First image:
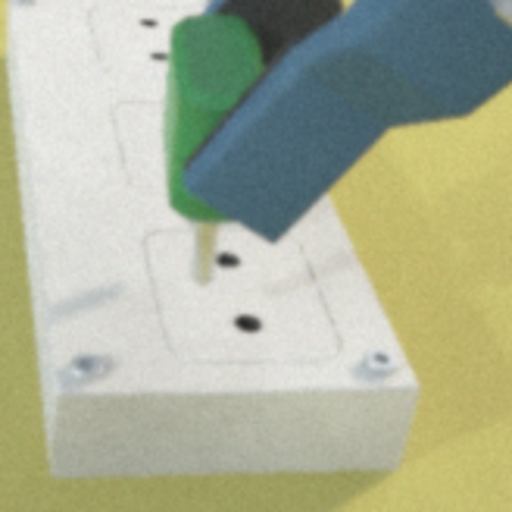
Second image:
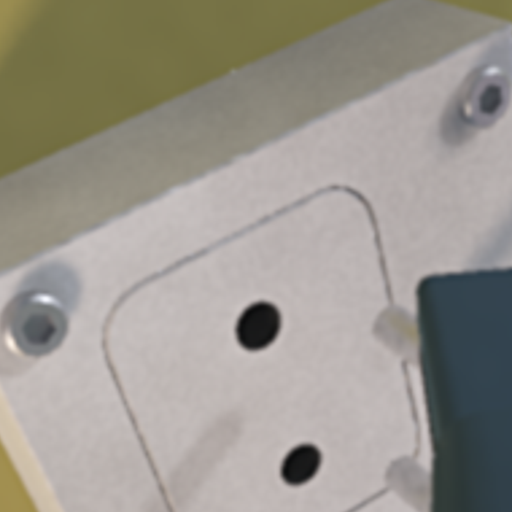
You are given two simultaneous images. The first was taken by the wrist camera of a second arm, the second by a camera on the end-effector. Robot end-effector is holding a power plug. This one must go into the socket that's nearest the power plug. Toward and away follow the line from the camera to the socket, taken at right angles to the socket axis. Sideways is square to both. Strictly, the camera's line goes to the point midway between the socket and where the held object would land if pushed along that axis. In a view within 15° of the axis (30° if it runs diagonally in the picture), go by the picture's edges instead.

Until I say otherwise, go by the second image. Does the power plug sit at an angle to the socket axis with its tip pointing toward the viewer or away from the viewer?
Toward
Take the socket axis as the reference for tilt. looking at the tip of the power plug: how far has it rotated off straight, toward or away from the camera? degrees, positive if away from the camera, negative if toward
-3°
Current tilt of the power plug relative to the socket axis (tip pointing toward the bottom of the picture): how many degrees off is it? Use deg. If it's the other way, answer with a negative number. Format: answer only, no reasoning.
-1
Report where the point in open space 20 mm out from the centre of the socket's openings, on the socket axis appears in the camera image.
(384, 481)
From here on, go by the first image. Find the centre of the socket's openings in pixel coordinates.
(237, 290)
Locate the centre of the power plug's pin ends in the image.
(198, 250)
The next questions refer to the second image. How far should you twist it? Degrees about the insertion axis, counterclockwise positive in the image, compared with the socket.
+7
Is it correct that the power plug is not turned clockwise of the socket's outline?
No
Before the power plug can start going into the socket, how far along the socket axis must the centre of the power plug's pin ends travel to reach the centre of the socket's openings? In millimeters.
9.3 mm
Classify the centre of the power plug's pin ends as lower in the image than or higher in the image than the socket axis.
Higher
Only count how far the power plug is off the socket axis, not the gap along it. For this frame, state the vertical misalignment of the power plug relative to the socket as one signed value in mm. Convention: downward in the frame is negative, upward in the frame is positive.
+7.1 mm
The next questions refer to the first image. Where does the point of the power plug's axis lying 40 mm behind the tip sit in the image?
(218, 55)
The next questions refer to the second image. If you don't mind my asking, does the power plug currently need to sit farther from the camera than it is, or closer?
closer
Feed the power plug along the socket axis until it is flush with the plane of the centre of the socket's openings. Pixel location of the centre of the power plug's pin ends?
(345, 367)
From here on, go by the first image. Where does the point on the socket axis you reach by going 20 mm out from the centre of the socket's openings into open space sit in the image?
(250, 203)
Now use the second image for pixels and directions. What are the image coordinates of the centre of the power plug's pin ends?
(392, 400)
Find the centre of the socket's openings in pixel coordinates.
(281, 399)
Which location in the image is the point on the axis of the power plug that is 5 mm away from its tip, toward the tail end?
(420, 421)
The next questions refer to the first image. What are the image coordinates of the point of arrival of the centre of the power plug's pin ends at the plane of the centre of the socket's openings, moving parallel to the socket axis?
(192, 289)
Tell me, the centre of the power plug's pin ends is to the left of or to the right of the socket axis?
Left
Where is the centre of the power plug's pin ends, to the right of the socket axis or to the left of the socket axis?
Left
